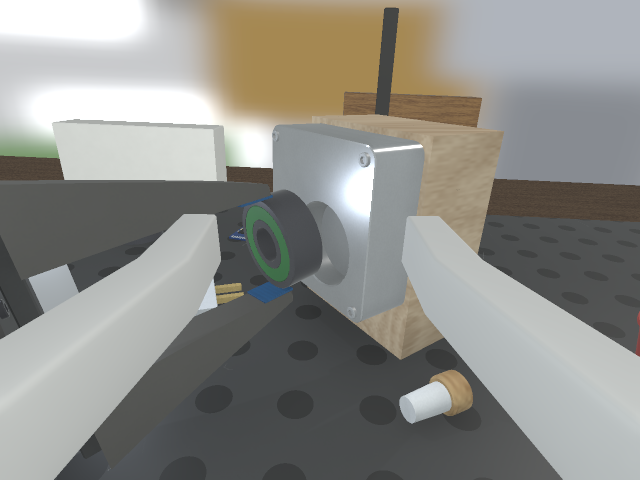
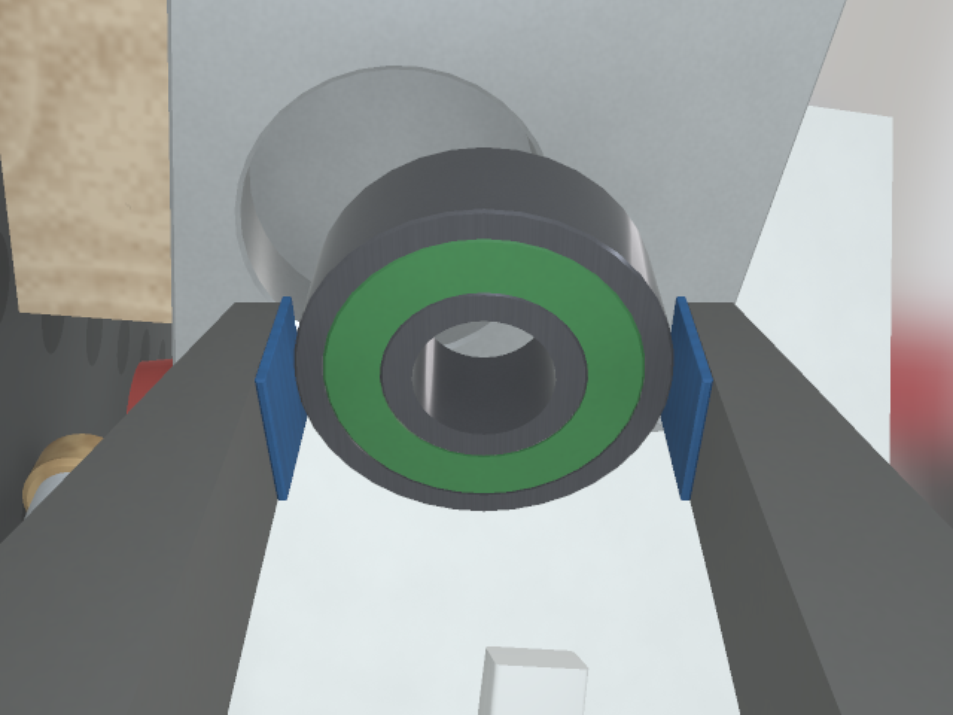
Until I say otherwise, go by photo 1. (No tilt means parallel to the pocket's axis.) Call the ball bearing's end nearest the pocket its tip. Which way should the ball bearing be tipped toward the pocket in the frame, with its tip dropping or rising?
dropping
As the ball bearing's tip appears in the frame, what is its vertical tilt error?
Tip tilted up
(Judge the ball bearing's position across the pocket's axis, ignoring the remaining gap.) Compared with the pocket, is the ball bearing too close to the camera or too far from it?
Too close
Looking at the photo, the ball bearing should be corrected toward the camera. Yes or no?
No
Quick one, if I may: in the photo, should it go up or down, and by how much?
Down, 7.6 mm
